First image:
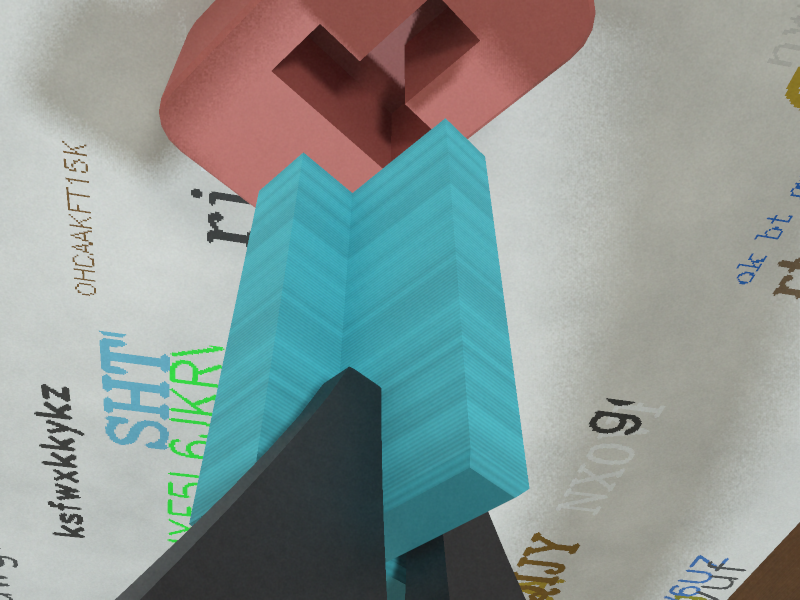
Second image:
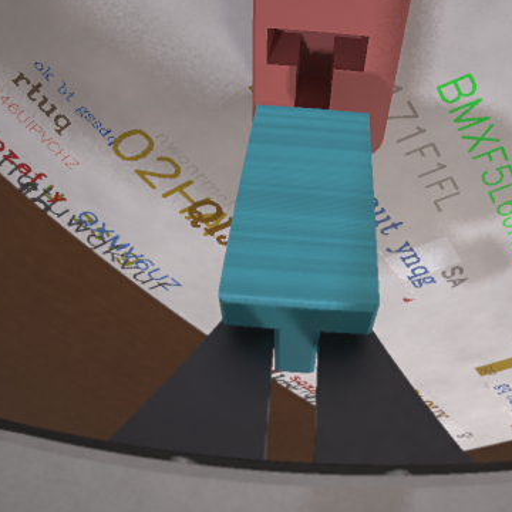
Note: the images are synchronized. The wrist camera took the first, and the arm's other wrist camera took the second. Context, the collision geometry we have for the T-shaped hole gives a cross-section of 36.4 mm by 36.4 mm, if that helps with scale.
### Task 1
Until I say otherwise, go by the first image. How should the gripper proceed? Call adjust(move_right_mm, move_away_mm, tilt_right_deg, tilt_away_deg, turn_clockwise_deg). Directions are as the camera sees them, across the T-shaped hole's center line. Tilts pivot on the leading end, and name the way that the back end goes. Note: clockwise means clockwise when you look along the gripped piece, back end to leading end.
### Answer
adjust(-0.3, 1.0, 0, 0, 0)
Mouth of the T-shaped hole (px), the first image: x=393, y=74
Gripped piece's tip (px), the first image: x=393, y=189
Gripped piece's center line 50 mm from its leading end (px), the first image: x=391, y=415
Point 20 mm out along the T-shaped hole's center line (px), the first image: x=392, y=123
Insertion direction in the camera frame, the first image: [0.00, -0.68, 0.73]
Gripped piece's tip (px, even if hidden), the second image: x=309, y=149
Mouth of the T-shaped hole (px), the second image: x=314, y=74
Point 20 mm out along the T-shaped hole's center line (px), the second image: x=311, y=104
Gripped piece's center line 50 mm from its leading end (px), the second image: x=300, y=280
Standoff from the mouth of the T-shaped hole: 43.4 mm
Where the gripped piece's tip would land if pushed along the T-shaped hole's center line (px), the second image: x=315, y=76
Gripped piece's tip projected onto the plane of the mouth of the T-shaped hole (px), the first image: x=394, y=69
